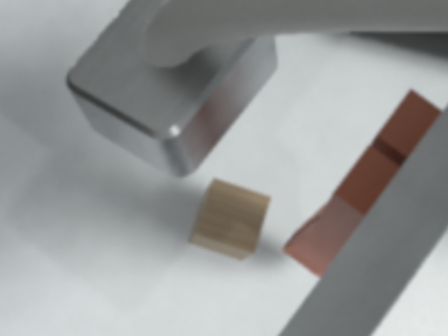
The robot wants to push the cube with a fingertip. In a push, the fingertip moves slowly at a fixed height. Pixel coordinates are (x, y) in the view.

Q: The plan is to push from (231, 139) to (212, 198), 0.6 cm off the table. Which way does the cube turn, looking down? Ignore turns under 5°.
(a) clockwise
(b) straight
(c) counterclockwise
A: c
